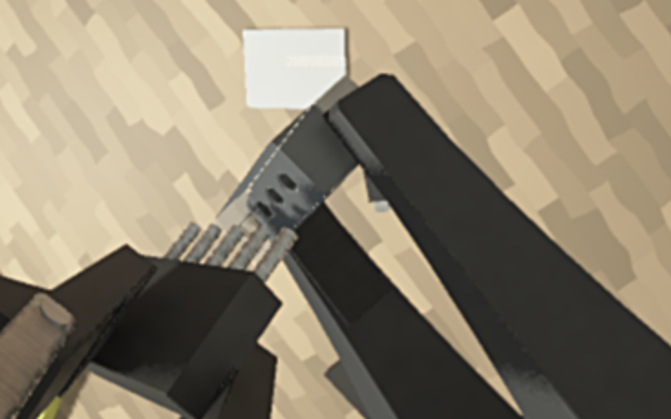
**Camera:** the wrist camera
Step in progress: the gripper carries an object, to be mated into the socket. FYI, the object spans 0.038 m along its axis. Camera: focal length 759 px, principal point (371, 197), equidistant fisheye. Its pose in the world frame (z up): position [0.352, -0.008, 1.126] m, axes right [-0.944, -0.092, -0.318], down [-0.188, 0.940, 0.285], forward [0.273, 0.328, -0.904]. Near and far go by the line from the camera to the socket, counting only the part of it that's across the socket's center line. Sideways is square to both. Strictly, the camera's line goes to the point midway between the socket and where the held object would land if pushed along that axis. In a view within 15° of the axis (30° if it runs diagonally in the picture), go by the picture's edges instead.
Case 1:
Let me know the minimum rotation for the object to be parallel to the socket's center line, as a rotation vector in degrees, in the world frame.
[6, 3, -4]
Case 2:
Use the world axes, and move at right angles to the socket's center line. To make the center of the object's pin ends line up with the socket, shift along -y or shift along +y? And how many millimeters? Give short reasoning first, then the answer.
Move down in the image ≈ 0.8 mm, along [-0.77, 0.64, -0.10]
Move farther from the camera ≈ 8.6 mm, along [0.58, 0.62, -0.53]
y: 0.8 × 0.64 + 8.6 × 0.62 = 5.8 mm
Answer: 5.8 mm +y
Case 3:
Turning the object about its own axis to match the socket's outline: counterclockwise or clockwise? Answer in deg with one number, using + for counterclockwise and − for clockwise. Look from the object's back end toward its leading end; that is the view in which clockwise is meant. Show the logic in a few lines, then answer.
Across its leading end, its midline runs from (234, 224) to (243, 234)
Matched to the socket, that would run from (232, 225) to (244, 234)
So it's rolled about 28° clockwise
Answer: 28
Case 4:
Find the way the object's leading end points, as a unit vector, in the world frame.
[-0.19, -0.57, -0.80]
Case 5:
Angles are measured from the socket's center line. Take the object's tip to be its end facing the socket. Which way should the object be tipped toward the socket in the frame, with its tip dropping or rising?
dropping
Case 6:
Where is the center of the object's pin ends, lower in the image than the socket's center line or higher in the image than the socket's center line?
higher
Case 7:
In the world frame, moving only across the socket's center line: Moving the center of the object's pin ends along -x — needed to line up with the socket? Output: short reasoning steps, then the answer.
Move down in the image ≈ 0.8 mm, along [-0.77, 0.64, -0.10]
Move farther from the camera ≈ 8.6 mm, along [0.58, 0.62, -0.53]
x: 0.8 × -0.77 + 8.6 × 0.58 = 4.4 mm
Answer: no
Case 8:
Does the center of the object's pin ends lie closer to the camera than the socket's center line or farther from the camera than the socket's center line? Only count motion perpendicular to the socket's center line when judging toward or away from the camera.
closer
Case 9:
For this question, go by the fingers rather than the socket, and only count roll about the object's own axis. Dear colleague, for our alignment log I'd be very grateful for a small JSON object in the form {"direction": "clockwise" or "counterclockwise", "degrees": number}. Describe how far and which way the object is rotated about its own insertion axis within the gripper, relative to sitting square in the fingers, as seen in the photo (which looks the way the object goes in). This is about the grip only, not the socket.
{"direction": "clockwise", "degrees": 28}
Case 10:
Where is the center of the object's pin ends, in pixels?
(238, 229)
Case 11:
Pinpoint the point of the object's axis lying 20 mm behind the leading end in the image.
(180, 308)
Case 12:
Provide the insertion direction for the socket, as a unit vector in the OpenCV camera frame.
[0.57, -0.62, 0.54]
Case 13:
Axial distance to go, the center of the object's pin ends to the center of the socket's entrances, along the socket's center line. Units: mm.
11.1 mm
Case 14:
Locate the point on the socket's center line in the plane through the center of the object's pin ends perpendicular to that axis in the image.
(229, 244)
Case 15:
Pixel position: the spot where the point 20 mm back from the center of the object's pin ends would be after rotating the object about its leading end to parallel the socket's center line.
(170, 298)
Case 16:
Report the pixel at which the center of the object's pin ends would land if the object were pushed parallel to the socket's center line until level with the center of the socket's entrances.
(273, 194)
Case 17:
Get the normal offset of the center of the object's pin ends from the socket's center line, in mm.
8.7
